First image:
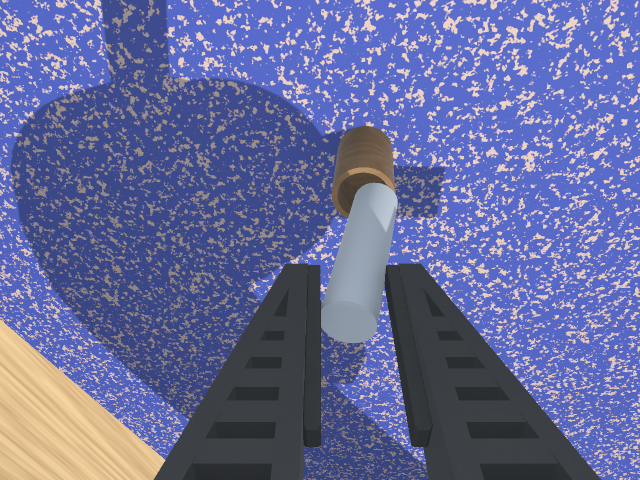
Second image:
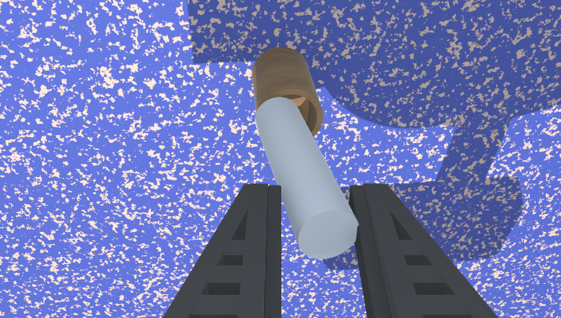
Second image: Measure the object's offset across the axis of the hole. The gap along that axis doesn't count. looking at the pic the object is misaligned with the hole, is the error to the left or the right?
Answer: to the left
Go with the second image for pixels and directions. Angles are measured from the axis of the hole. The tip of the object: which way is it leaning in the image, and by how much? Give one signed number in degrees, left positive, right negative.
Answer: 7.1°
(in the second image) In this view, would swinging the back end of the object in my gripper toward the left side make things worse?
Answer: No
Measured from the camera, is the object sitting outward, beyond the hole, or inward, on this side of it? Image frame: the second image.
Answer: Inward
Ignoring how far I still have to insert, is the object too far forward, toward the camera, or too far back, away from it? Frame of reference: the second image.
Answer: It's too far forward.
